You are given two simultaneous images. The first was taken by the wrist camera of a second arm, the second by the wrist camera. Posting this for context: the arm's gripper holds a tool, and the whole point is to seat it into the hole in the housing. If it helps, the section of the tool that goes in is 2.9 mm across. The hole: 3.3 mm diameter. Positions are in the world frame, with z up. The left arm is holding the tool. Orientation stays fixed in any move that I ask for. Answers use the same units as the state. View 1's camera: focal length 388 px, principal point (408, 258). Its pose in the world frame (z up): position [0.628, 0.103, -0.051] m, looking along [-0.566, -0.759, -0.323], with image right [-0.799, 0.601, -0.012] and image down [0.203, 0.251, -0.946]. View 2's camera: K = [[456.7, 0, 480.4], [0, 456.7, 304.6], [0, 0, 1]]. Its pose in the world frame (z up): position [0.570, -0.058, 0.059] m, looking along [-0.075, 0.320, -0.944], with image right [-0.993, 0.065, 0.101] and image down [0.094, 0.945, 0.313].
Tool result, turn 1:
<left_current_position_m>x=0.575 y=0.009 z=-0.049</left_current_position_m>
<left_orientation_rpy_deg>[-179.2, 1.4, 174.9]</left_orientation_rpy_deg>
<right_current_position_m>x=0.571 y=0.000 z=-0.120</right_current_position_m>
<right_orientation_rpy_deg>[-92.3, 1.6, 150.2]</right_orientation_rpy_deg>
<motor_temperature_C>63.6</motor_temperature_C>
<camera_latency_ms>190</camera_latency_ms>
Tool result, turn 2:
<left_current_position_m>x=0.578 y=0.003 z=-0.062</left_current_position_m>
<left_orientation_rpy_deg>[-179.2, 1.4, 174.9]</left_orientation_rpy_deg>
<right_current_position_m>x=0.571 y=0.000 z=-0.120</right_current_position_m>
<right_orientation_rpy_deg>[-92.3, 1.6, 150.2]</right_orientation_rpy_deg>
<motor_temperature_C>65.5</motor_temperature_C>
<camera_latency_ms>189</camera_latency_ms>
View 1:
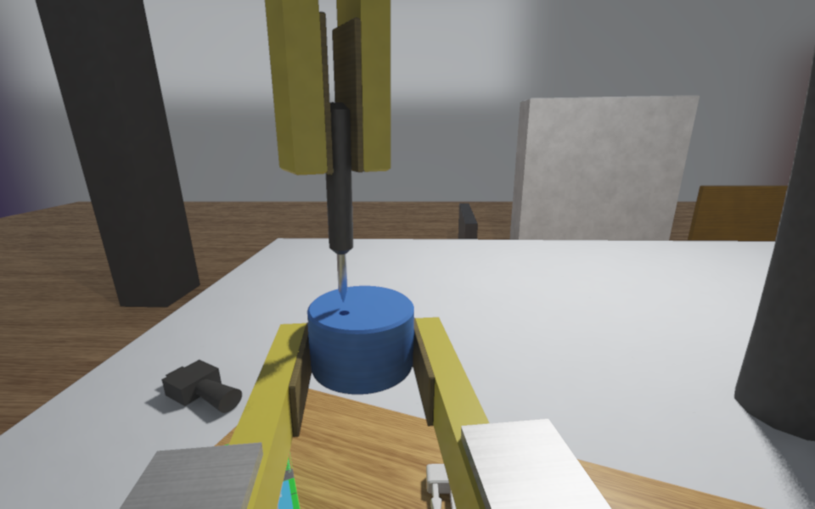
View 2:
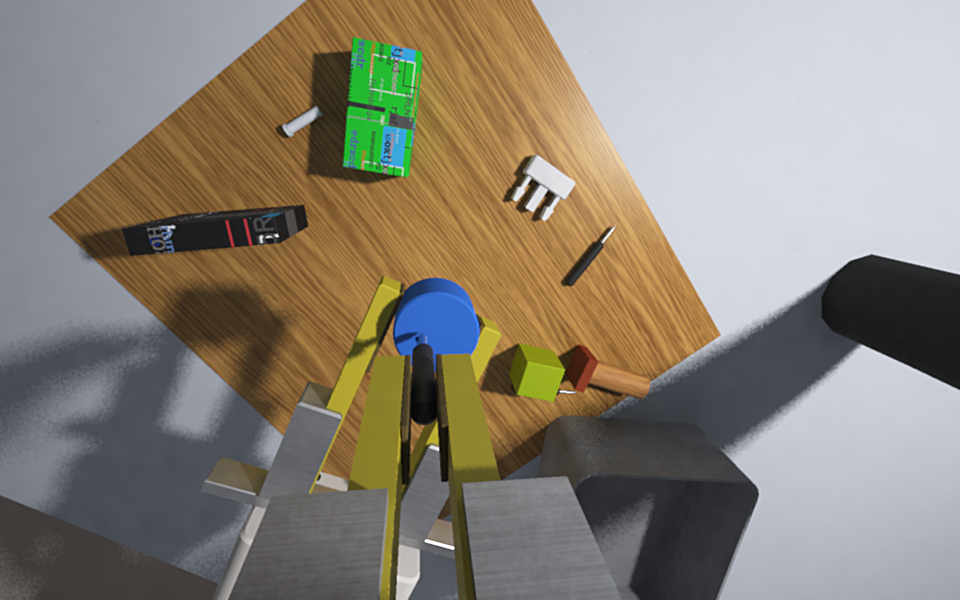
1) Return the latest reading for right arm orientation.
[-92.3, 1.6, 150.2]

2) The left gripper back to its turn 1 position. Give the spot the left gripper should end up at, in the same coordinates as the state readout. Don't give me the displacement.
x=0.575 y=0.009 z=-0.049
